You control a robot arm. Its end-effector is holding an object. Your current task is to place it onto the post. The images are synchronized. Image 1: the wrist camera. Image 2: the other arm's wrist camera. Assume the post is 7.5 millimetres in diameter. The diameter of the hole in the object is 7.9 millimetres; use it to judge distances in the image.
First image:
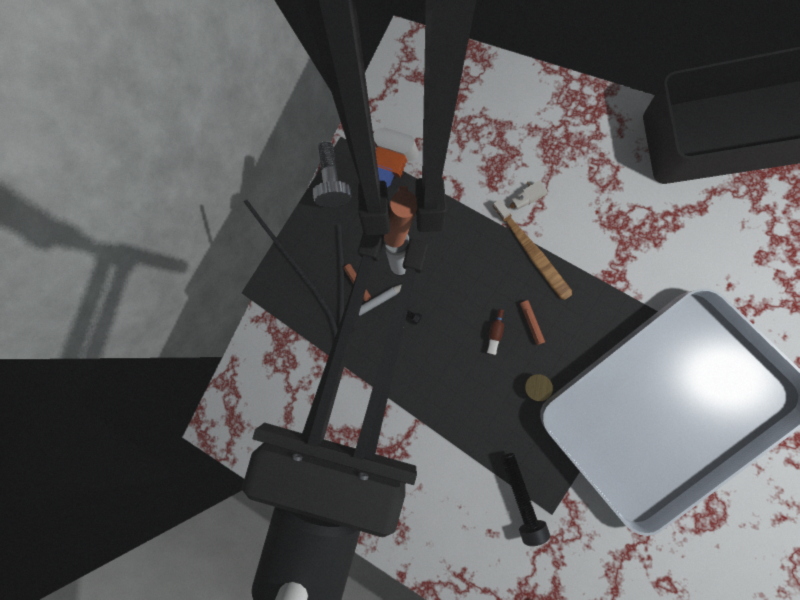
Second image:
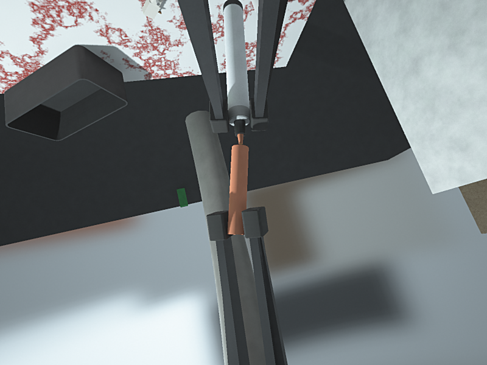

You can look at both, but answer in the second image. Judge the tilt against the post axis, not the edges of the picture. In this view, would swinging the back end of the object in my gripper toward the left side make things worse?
Yes

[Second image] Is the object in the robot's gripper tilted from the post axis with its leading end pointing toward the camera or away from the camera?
Toward

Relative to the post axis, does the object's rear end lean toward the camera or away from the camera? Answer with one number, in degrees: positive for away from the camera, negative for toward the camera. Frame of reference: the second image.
2

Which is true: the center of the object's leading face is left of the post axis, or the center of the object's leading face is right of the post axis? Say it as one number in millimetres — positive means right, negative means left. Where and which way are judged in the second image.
-1

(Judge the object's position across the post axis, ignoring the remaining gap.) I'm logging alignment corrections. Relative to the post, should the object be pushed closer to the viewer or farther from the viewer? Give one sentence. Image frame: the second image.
It should be pushed farther from the viewer.
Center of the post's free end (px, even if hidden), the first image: [395, 233]
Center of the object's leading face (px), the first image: [394, 237]
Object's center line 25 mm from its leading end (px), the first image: [398, 223]
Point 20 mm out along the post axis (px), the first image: [393, 223]
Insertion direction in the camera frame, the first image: [0.00, 0.07, 1.00]
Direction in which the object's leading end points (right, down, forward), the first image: [-0.10, 0.08, 0.99]
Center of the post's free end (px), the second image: [240, 143]
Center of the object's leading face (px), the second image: [240, 147]
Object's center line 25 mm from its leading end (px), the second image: [238, 187]
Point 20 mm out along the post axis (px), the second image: [242, 174]
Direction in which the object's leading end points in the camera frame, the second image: [0.03, -0.98, 0.21]
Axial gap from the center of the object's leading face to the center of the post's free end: 3 mm
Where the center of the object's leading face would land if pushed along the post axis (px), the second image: [239, 142]
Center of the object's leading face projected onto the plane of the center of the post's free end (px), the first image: [394, 239]

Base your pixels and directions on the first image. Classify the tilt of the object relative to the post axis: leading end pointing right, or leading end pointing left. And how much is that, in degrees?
Left, 6°

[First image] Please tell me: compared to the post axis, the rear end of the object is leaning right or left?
Right
